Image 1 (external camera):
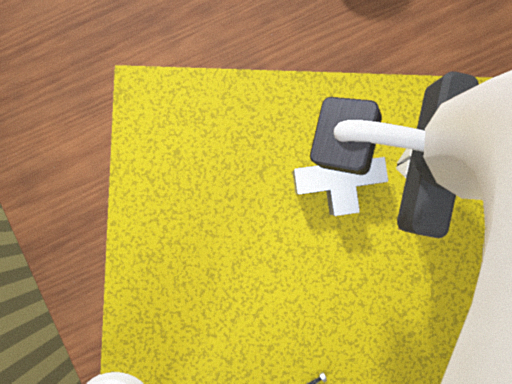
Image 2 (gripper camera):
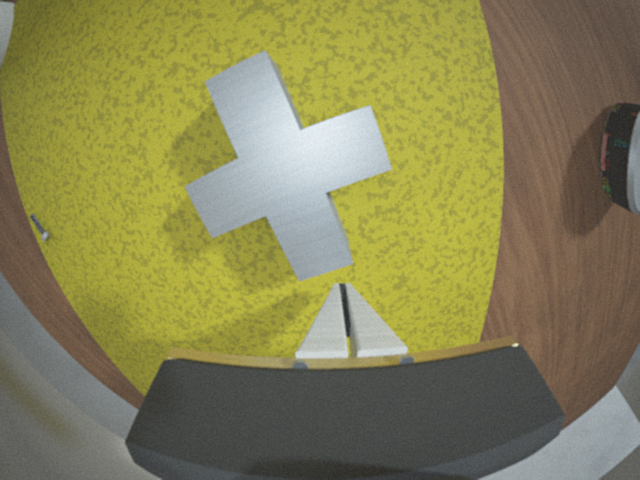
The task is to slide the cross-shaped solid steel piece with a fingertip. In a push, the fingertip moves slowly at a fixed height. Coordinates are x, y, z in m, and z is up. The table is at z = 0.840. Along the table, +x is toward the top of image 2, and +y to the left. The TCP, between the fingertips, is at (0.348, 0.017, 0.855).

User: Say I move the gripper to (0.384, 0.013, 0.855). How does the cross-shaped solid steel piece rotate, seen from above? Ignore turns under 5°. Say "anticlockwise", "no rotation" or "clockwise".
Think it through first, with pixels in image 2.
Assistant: The push goes from (341, 289) to (354, 223).
In image 2, it goes mostly up.
The center of mass is at (286, 168).
The push's line passes right of the center of mass.
Pushing up, right of the center of mass, turns it counterclockwise.
Answer: anticlockwise

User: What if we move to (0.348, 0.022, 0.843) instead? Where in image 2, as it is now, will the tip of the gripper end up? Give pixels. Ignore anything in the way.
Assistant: (332, 275)

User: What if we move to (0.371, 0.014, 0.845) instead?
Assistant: (348, 240)

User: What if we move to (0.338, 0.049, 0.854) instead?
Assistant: (281, 302)
